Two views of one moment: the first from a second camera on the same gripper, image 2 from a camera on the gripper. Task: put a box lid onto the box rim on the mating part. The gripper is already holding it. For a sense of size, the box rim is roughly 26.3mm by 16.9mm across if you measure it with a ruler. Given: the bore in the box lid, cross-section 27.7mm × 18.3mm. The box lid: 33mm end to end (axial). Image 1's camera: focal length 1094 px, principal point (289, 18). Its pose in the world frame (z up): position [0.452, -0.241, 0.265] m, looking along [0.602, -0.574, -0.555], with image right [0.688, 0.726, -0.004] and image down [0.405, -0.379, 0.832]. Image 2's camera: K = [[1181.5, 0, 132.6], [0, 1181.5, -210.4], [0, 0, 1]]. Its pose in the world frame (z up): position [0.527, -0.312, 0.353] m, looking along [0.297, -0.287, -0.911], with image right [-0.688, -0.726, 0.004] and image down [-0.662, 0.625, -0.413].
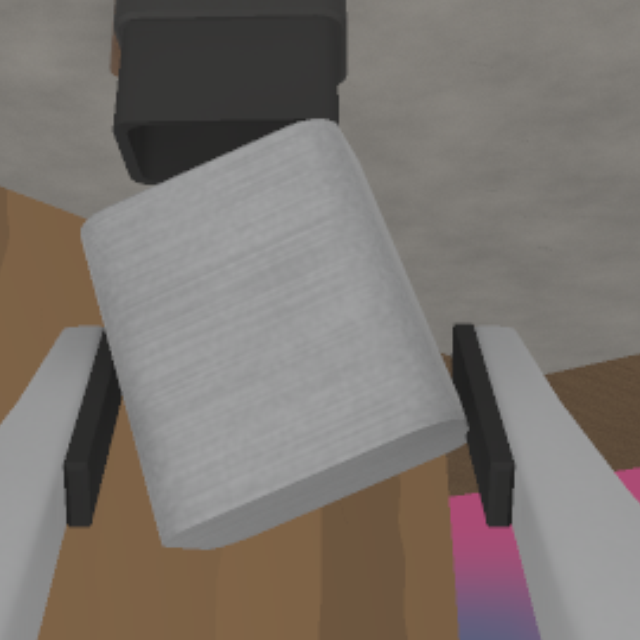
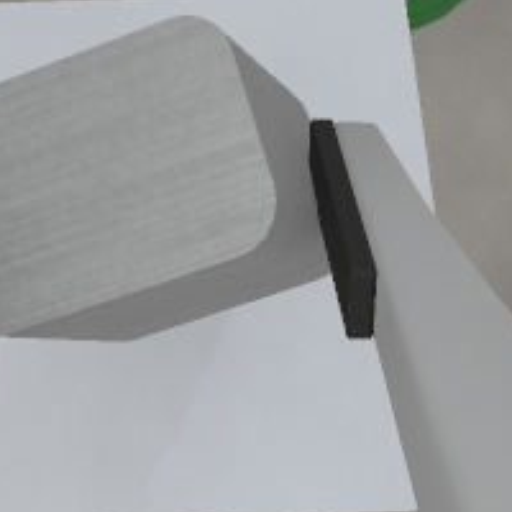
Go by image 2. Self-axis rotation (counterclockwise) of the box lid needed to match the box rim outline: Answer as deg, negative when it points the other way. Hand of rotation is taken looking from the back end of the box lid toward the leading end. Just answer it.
-13.2
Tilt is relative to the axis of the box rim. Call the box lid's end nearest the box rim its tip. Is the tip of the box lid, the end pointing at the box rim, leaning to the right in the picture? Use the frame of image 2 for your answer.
Yes
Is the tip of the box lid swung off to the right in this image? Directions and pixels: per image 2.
Yes.
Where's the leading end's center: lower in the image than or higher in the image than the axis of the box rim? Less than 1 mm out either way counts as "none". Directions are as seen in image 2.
lower
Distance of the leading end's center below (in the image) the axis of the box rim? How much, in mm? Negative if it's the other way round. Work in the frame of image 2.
+3.6
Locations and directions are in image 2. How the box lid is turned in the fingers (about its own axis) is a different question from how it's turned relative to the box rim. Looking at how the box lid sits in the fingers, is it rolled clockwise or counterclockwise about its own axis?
counterclockwise
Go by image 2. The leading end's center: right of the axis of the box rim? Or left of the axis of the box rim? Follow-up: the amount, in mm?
0.1 mm right
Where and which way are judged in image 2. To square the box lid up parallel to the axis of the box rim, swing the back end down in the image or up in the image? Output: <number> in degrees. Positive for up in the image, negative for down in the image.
-1.3
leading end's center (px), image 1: (225, 196)
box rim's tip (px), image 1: (230, 153)
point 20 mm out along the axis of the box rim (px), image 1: (223, 317)
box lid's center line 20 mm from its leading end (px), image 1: (283, 364)
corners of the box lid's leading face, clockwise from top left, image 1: (65, 224), (327, 106), (365, 171), (138, 272)
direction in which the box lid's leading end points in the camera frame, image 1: [-0.33, -0.80, 0.50]
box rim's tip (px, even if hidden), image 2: (193, 184)
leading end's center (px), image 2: (197, 211)
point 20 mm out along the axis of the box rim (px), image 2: (202, 163)
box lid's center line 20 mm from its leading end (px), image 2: (139, 189)
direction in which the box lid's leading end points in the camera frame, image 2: [0.33, 0.41, 0.85]
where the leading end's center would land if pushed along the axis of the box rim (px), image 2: (194, 216)
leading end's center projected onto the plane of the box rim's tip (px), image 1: (227, 139)
